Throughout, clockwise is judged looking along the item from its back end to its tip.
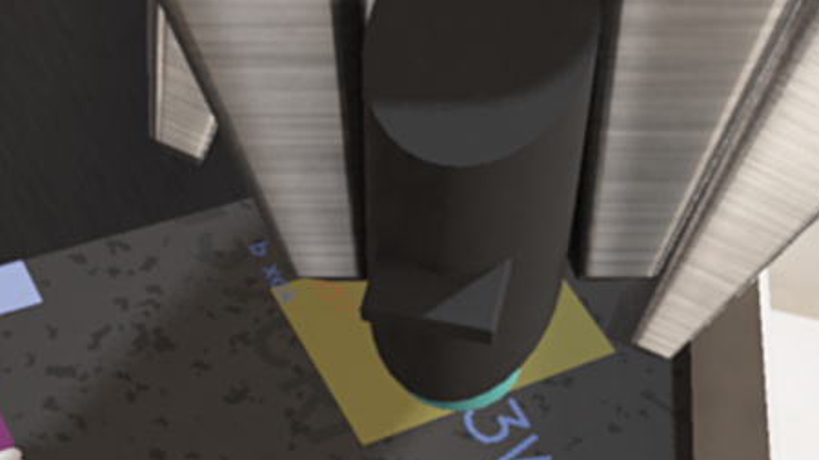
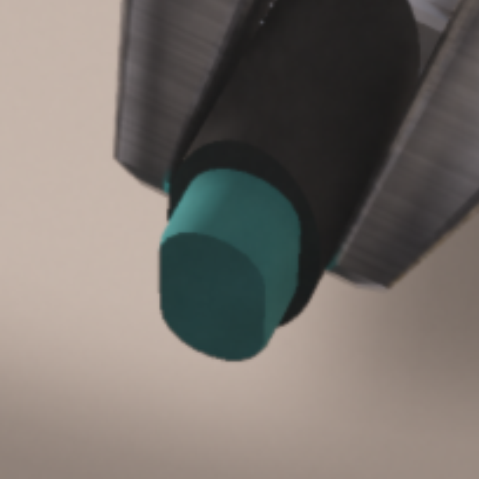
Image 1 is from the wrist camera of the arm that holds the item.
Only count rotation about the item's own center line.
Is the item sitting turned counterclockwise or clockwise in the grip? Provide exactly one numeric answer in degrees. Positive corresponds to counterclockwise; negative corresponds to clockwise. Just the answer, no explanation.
-13

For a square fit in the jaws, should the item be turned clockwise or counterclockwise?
counterclockwise
